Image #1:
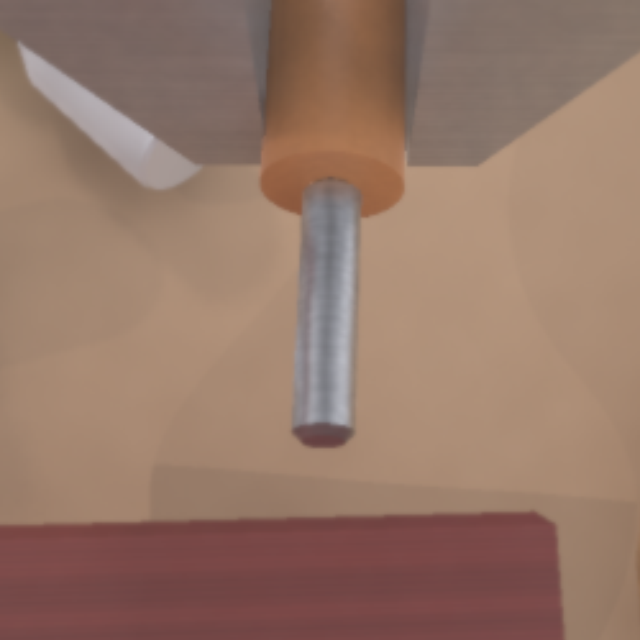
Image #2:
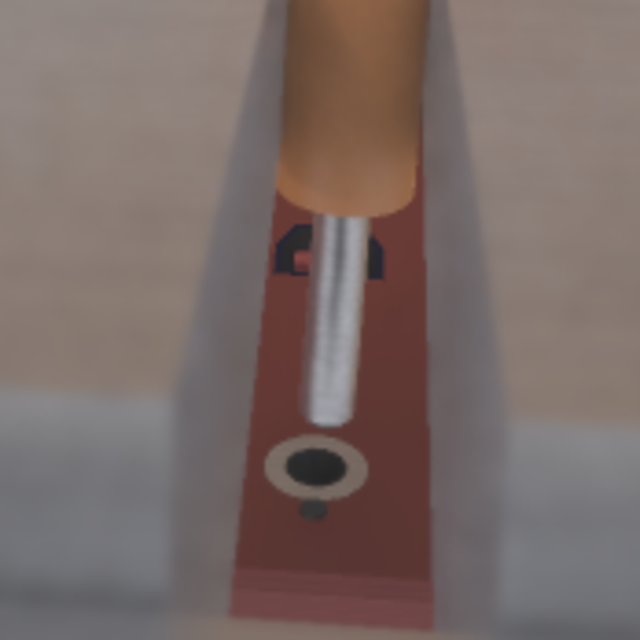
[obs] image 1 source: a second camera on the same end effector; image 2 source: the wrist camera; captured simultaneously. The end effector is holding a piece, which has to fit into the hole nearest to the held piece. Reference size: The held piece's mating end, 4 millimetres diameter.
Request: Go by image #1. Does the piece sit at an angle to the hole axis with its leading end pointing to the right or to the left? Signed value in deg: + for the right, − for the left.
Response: -2
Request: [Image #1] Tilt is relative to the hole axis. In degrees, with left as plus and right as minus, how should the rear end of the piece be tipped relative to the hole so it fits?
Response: +2°
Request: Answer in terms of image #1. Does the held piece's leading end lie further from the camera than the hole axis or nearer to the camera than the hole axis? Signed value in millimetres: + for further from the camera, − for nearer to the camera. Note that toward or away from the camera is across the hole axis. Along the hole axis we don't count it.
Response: -3.4
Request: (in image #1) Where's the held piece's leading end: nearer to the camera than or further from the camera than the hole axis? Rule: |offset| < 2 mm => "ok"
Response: nearer
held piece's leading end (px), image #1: (323, 441)
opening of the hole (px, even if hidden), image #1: (314, 557)
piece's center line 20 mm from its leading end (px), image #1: (333, 161)
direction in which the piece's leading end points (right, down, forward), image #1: [0.02, 0.91, -0.42]
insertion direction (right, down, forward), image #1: [0.05, 0.92, -0.39]
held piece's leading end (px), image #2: (325, 416)
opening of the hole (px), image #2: (316, 467)
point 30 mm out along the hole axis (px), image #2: (331, 93)
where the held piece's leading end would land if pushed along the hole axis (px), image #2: (322, 496)
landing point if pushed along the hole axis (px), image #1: (323, 547)
